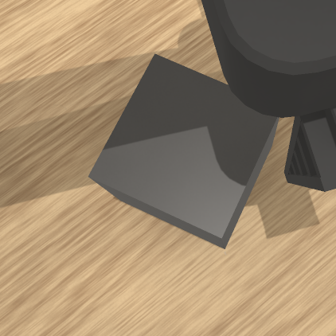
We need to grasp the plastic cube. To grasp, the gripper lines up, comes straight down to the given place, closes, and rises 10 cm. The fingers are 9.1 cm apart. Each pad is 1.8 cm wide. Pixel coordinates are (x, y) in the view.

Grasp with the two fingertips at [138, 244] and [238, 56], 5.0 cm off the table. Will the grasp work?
Yes
